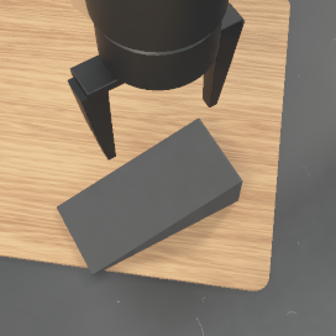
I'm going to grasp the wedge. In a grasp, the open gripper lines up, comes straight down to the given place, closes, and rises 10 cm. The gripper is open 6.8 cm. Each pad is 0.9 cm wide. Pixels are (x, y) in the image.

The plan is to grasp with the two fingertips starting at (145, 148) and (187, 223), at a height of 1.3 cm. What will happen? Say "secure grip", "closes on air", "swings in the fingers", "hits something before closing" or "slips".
secure grip
